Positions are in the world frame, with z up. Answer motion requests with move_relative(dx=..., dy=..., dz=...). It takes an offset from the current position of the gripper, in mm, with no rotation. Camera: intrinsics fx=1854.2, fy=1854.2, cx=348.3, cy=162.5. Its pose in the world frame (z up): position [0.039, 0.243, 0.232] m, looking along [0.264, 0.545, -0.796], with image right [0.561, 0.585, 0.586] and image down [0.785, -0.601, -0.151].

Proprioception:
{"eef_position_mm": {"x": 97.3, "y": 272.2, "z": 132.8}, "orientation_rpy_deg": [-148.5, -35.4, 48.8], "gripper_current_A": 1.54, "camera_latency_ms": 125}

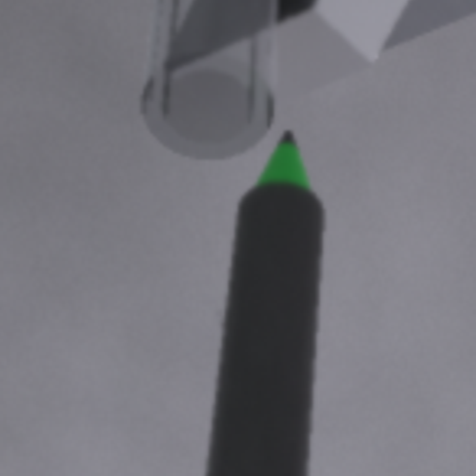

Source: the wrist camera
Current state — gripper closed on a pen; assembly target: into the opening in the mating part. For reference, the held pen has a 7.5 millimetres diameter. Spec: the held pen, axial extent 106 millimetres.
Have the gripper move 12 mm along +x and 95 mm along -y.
move_relative(dx=12.0, dy=-95.0, dz=0.0)

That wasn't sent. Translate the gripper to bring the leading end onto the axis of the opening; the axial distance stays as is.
move_relative(dx=-6.0, dy=-3.9, dz=-2.6)
